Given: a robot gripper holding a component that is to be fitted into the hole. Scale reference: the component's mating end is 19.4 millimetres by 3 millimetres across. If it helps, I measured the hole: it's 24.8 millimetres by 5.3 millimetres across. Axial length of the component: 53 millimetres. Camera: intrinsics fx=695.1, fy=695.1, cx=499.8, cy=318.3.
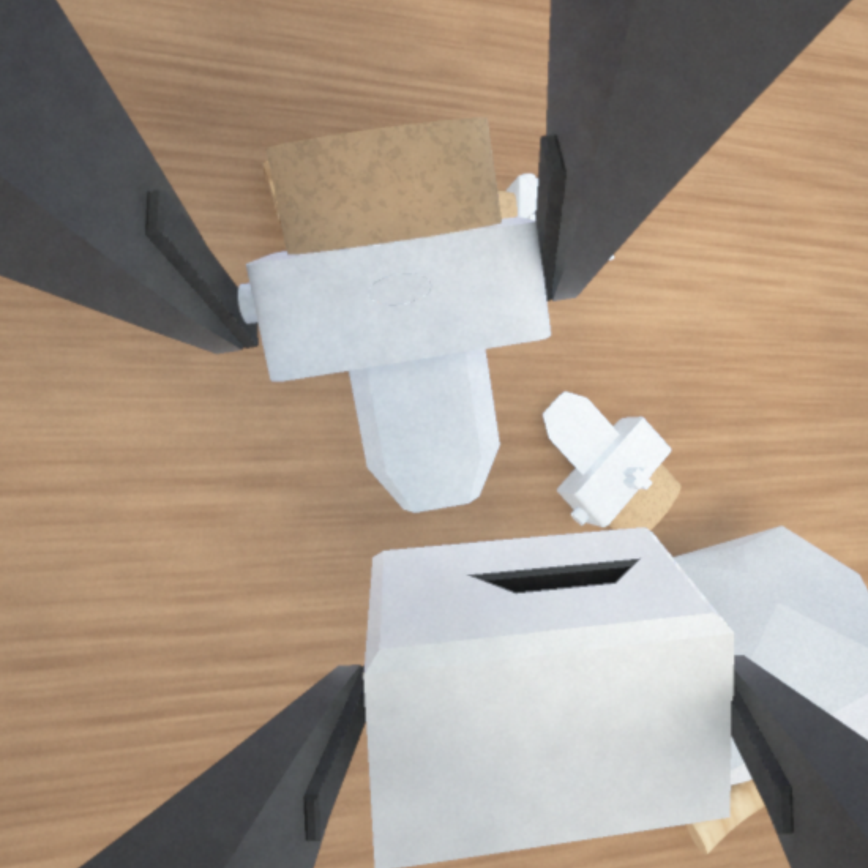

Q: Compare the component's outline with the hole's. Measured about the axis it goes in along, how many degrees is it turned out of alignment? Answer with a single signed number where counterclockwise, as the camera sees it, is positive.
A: -3 degrees
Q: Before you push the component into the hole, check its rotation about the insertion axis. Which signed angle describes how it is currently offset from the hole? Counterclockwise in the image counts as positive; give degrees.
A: -3°
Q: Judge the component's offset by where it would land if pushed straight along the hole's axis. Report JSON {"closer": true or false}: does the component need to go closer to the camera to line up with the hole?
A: {"closer": false}
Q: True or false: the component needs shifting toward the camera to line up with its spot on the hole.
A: False
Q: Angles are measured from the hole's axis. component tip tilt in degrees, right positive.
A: 7
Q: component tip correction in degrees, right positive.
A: -7
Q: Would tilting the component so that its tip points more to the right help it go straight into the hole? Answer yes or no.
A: no
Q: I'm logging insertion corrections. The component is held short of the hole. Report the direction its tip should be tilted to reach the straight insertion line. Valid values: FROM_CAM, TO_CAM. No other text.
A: TO_CAM
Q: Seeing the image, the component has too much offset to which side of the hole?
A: The left
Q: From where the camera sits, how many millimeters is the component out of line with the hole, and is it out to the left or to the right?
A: 17.5 mm, to the left
